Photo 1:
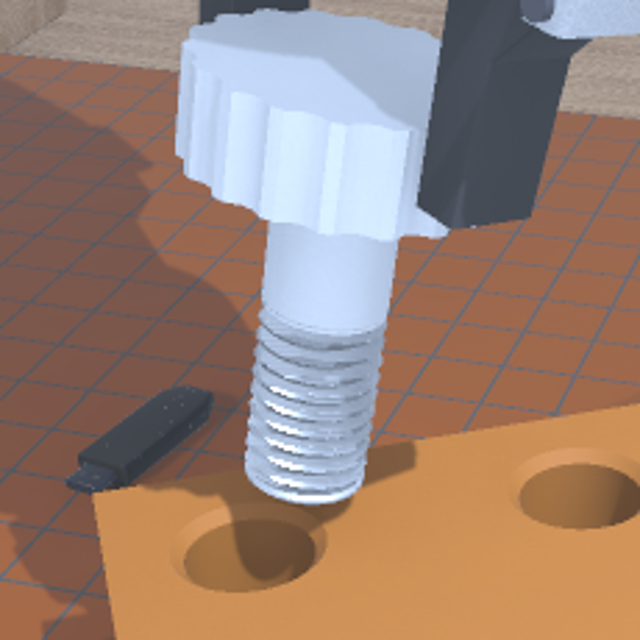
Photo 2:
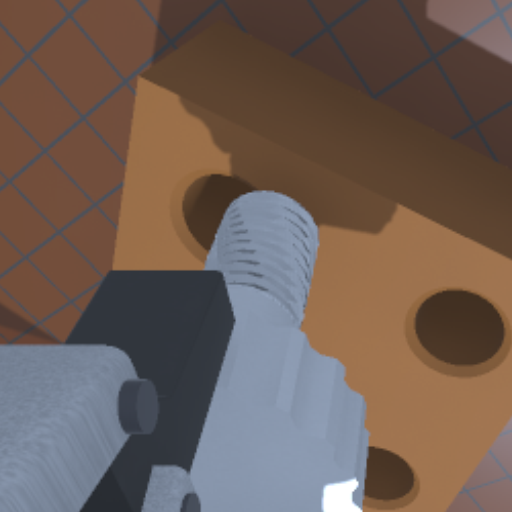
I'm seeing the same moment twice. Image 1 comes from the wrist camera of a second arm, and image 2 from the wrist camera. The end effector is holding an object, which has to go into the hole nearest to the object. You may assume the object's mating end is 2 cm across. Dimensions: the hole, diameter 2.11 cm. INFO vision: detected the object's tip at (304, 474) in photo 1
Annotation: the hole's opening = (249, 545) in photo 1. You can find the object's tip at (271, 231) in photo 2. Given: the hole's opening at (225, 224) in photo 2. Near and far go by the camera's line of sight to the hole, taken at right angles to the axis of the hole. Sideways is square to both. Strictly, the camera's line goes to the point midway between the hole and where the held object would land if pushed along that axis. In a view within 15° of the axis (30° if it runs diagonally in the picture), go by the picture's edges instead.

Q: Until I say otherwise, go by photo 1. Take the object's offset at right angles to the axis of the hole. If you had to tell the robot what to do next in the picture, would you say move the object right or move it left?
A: I'd say move it left.

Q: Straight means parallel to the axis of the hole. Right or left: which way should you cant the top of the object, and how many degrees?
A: Left, 11 degrees

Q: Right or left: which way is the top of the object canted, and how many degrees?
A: Right, 11 degrees

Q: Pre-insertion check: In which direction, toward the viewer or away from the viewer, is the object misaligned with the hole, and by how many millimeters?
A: Away from the viewer, 9.2 mm

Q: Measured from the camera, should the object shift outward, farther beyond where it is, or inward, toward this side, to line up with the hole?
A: Inward

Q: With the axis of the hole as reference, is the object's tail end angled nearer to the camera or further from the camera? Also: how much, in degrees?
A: 0 deg
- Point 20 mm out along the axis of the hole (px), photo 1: (234, 440)
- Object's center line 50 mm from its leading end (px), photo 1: (339, 189)
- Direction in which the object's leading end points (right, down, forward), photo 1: [-0.20, 0.83, 0.53]
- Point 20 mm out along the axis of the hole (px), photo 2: (186, 271)
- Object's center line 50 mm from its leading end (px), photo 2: (222, 404)
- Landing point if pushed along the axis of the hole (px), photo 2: (281, 217)
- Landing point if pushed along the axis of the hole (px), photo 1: (307, 507)

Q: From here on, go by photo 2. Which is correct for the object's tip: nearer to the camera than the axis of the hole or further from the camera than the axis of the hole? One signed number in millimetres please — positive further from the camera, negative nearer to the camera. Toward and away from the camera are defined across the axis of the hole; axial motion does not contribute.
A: -11.0

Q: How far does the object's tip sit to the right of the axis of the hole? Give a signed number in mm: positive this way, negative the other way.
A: +8.1

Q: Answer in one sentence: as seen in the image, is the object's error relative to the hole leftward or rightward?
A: Its error is rightward.
